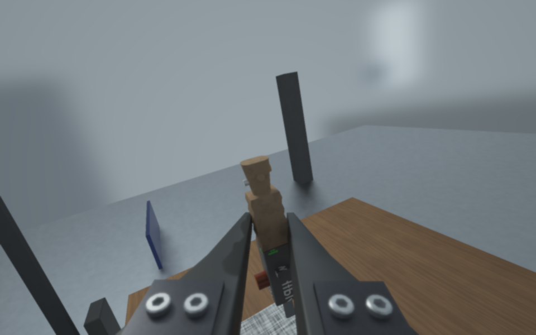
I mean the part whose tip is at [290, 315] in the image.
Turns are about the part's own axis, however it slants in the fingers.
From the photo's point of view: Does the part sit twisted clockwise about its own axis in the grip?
no
